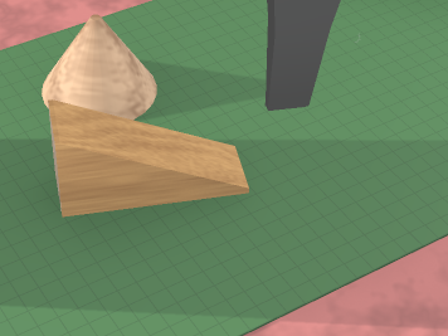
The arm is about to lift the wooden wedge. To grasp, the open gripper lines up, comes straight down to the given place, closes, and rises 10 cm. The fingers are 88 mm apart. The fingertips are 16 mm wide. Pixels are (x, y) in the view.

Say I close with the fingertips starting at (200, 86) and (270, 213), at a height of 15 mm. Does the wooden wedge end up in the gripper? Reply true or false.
false
